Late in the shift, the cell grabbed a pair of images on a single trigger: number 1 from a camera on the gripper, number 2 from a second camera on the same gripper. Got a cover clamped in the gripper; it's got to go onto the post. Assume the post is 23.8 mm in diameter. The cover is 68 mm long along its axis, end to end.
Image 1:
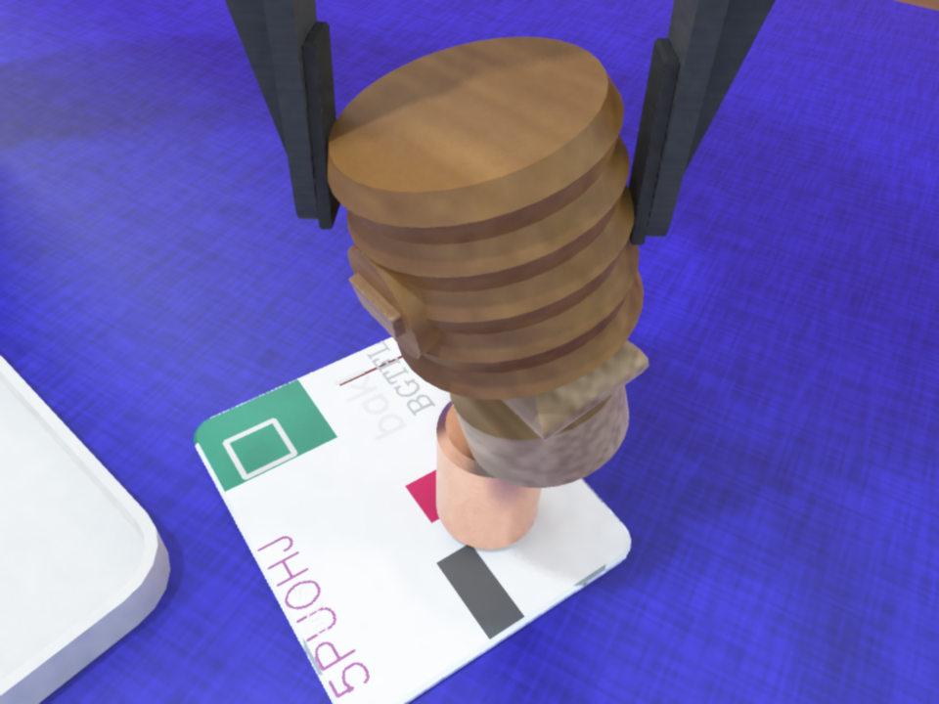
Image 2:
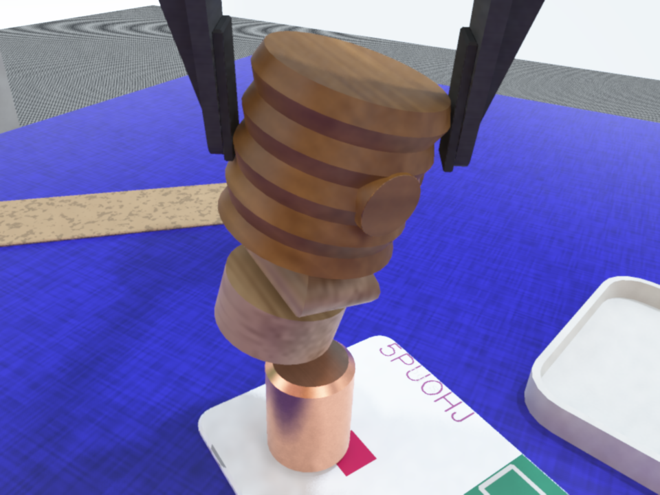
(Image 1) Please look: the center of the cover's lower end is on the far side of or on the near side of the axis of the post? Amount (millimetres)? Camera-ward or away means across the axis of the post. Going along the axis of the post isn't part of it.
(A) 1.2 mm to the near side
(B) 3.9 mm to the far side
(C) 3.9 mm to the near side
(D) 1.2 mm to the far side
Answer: C
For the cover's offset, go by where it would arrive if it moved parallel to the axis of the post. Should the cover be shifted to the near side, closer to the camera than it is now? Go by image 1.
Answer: No
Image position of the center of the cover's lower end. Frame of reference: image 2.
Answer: (275, 319)
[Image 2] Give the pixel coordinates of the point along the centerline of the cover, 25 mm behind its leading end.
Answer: (300, 242)
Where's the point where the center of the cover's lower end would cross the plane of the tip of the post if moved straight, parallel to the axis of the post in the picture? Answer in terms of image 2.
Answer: (275, 344)
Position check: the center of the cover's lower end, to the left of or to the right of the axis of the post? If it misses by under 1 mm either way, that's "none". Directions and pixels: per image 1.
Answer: Right
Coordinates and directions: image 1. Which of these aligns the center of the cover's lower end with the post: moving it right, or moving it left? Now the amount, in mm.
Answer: 10.2 mm left
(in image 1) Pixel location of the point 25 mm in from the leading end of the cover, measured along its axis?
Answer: (522, 329)
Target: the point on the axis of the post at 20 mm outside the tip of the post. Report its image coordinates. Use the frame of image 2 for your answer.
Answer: (312, 297)
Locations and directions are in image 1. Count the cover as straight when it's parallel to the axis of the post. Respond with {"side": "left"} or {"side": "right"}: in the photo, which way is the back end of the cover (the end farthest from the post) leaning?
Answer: {"side": "left"}
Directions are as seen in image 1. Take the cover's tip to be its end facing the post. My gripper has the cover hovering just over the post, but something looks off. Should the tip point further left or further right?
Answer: Further left.
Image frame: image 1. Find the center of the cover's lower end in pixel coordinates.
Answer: (546, 420)
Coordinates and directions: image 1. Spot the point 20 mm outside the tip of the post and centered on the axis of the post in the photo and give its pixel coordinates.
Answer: (499, 359)
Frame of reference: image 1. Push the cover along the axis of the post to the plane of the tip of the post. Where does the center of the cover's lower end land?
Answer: (541, 446)
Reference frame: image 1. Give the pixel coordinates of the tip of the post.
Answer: (493, 424)
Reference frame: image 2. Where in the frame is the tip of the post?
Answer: (310, 359)
